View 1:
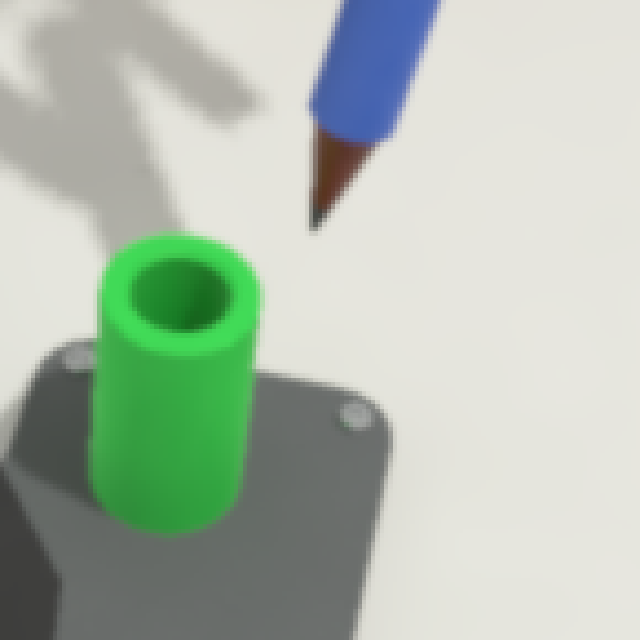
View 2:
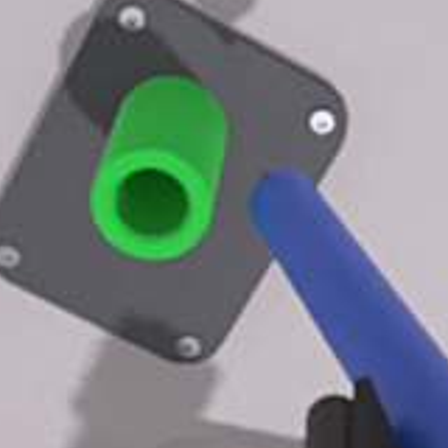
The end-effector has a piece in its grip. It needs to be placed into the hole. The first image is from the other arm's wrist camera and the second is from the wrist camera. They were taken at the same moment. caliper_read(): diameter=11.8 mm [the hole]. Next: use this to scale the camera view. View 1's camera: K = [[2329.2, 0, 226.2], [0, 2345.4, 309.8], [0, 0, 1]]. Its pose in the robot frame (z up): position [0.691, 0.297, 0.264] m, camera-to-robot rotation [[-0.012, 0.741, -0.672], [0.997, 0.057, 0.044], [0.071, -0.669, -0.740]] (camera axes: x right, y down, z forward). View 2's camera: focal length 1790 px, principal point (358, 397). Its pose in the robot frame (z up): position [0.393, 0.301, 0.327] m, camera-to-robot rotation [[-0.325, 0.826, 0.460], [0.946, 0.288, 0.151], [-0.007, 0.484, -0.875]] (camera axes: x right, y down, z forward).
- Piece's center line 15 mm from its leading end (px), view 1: (348, 125)
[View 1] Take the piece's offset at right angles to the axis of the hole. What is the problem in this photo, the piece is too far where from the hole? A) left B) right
B
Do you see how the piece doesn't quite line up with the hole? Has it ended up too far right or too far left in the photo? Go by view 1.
It's ended up too far right.
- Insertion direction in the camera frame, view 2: [0.01, -0.48, 0.88]
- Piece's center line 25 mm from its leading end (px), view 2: (295, 220)
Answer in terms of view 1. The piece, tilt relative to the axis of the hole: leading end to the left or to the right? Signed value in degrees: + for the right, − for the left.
-9.6
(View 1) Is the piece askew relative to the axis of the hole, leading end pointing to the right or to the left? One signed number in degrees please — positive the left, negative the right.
9.6
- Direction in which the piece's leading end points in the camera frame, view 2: [-0.22, -0.37, 0.90]
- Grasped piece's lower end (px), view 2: (264, 176)
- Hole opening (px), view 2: (150, 204)
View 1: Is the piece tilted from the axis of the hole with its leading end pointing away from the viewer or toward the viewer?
Toward
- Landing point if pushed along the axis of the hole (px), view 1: (312, 231)
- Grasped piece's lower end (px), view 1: (312, 229)
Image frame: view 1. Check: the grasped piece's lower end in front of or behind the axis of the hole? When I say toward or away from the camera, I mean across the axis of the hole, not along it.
Behind
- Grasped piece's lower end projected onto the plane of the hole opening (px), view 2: (264, 175)
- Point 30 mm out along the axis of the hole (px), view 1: (196, 97)
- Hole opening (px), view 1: (180, 290)
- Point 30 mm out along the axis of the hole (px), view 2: (127, 286)
